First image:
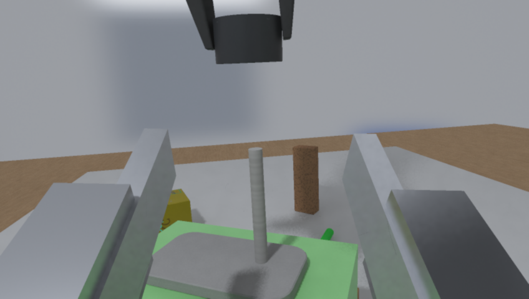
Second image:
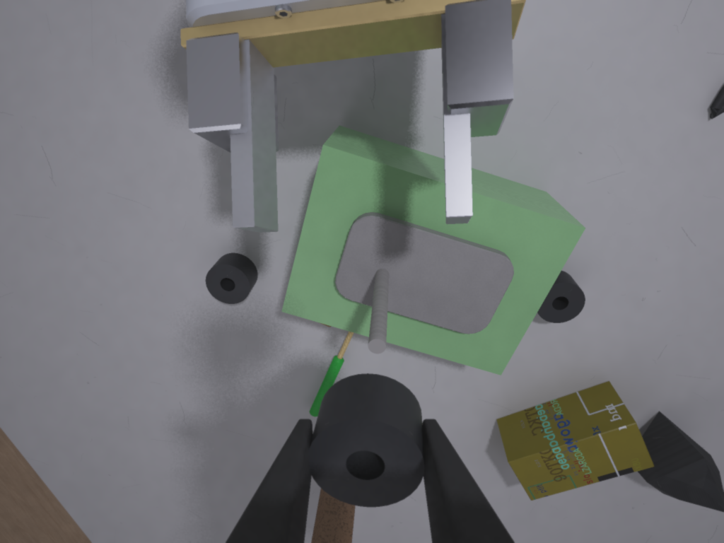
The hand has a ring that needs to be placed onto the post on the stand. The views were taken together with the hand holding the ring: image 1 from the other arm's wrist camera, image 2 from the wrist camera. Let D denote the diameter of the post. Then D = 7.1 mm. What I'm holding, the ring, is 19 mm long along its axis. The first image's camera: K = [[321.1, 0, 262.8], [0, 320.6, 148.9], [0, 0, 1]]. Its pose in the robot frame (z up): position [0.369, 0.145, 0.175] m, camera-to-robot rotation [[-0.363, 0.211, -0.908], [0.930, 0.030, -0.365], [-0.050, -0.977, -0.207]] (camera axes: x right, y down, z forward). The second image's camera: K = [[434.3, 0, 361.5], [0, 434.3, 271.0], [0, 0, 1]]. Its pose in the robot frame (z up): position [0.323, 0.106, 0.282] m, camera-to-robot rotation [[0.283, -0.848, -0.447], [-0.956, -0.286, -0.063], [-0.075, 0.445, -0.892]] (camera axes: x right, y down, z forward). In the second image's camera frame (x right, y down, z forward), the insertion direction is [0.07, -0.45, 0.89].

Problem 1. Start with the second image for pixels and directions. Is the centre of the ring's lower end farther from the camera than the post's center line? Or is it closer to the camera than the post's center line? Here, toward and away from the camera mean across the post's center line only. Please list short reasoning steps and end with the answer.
The second image: leading end at x=370, y=415, post at x=377, y=346
The first image: leading end at x=249, y=62, post at x=255, y=148
Let g be the gap along the axis, d the offset away from the second image's camera, and s the offset to the right in the second image
s ≈ -0.4 mm
In the second image it looks 20.5 mm out along the axis: 0.59 g + 0.81 d = 20.5
In the first image it looks 39.8 mm out along the axis: 0.98 g + 0.2 d + 0.03 s = 39.8
Solving: g = 41.7 mm, d = -5.0 mm
Answer: Closer
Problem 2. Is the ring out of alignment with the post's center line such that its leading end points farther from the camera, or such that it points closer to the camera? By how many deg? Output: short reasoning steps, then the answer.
If it were straight, the ring would be seen about 45° from end-on
It's seen about 42° from end-on
Its tail end leans 45 - 42 = 3° closer to the camera, so its leading end points farther from the camera
Answer: 3 degrees farther
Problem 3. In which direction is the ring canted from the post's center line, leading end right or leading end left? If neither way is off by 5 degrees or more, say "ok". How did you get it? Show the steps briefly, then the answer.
Leading end at x=370, y=415
10 mm back along its center line: x=368, y=439
If it were straight, that would be at x=368, y=441
The difference has a component of 0.6 px left
At about 3.57 px/mm, that's 0.6 / 3.57 = 0.2 mm
Its tail end leans asin(0.2 / 10) = 1° that way, so its leading end points right
Answer: ok
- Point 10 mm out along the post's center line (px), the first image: x=254, y=129
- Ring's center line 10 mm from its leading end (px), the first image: x=248, y=40
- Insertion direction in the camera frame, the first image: [0.05, 0.98, 0.21]
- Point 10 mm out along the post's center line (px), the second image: x=375, y=362
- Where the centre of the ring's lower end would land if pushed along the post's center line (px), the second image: x=376, y=335
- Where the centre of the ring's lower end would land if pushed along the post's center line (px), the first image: x=254, y=151
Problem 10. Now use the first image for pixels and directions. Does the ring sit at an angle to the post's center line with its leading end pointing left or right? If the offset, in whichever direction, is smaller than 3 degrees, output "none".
none
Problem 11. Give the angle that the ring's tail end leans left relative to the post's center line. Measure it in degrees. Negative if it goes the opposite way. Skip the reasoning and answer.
0
